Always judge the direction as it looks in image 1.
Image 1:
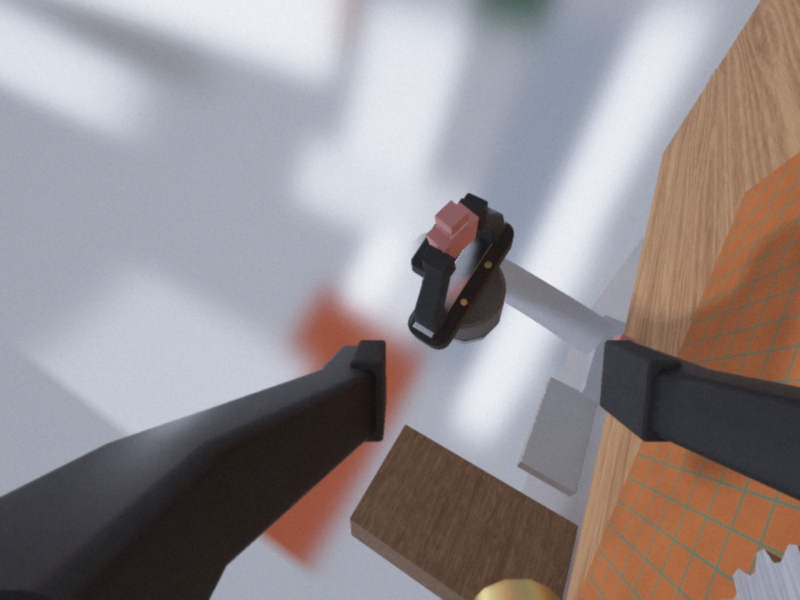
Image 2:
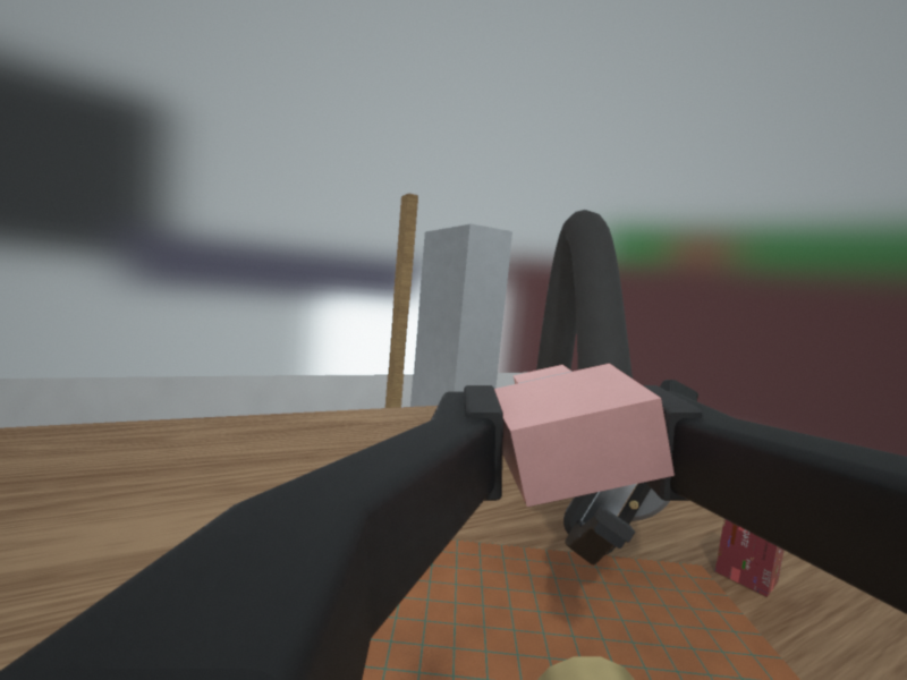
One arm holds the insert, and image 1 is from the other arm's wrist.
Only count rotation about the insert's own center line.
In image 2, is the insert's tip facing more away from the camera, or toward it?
Away
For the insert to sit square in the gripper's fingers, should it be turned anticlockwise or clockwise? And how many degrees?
Anticlockwise, 13 deg
